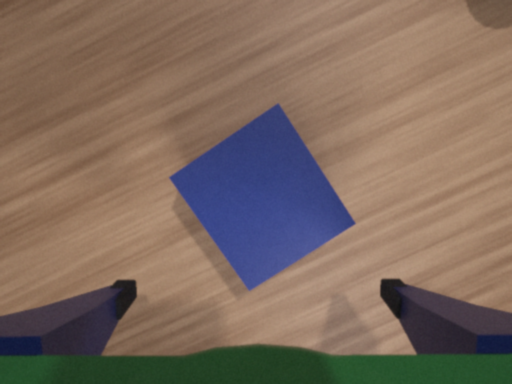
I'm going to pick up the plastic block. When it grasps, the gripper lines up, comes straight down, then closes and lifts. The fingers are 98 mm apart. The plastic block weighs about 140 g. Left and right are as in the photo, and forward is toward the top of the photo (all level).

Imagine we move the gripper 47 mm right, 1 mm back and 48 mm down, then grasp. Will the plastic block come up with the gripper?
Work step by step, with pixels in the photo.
Open fingertips: (255, 254) and (441, 253)
Their height above the table: 12 mm
Way in: a finger hits the plastic block at (236, 271).
Answer: No.
